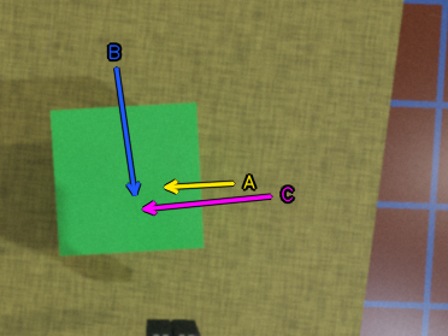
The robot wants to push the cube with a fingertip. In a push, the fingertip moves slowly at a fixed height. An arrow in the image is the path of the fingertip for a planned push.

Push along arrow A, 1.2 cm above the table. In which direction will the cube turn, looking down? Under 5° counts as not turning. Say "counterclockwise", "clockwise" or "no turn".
no turn
